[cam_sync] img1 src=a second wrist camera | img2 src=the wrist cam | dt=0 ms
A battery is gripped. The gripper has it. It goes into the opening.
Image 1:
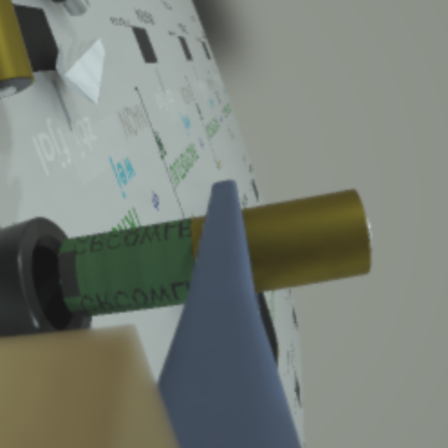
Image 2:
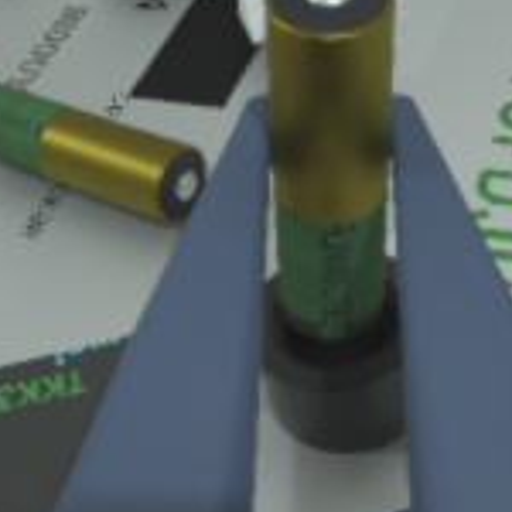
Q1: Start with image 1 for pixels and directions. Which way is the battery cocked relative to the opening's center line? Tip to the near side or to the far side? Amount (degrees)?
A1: near side, 5 degrees
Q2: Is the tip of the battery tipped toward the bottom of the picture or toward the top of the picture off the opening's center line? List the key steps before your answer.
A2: Tip at (72, 278)
50 mm back along its center line: (294, 243)
If it were straight, that would be at (288, 215)
The difference has a component of 28.7 px toward the bottom of the picture
At about 4.8 px/mm, that's 28.7 / 4.8 = 6.0 mm
Its rear end leans asin(6.0 / 50) = 7° that way, so its tip points toward the top of the picture
So: up
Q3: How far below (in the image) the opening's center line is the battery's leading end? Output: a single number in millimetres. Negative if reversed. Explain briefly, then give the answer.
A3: Tip at (72, 278), opening at (59, 285)
Gap along the axis ≈ 3.4 mm
Pushed straight in, it lands at (59, 281)
Its miss has a component of 3.4 px toward the top of the picture
Scale that way ≈ 4.34 px/mm
Offset = 3.4 / 4.34 = 0.8 mm
So: -0.8
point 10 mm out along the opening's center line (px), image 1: (98, 274)
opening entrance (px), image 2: (336, 315)
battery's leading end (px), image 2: (331, 300)
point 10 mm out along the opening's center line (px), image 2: (328, 279)
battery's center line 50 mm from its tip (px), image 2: (330, 80)
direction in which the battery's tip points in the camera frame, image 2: [0.02, 0.83, 0.56]
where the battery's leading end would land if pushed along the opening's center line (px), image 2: (334, 311)
